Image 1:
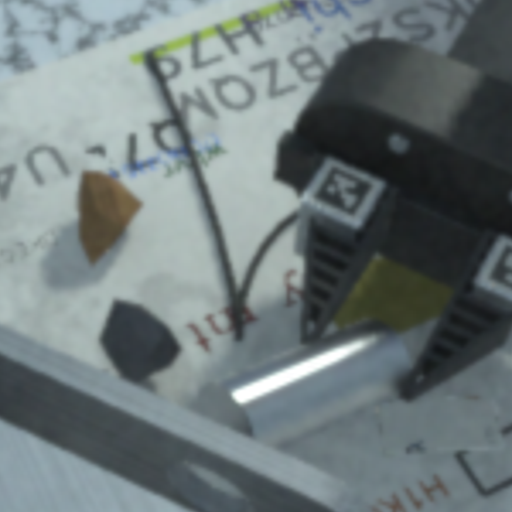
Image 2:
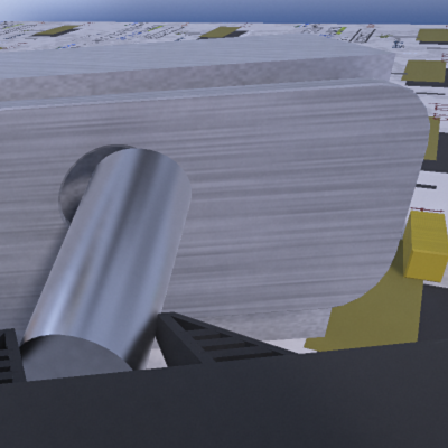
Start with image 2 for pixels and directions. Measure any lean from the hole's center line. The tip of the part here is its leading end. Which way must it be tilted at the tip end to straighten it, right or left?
left
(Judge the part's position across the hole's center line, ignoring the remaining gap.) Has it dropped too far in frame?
No
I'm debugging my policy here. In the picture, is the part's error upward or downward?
Upward
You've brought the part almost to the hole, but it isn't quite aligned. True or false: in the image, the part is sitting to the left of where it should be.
False
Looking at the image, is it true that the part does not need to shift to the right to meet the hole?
Yes
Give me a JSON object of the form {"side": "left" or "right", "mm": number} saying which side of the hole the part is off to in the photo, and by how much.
{"side": "right", "mm": 4}
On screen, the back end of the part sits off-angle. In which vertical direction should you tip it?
Up
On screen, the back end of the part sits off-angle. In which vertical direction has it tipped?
Down
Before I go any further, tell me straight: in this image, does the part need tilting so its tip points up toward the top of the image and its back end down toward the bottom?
No
